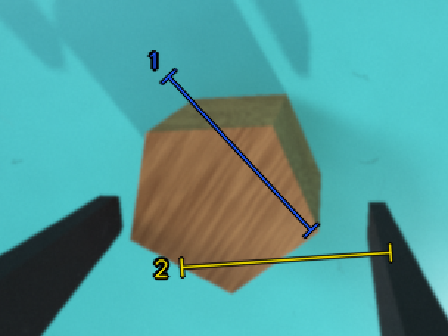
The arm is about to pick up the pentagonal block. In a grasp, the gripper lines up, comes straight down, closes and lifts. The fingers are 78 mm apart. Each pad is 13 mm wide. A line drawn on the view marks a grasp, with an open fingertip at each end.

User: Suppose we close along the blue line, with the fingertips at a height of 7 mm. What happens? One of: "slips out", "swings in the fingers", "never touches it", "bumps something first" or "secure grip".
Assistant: secure grip
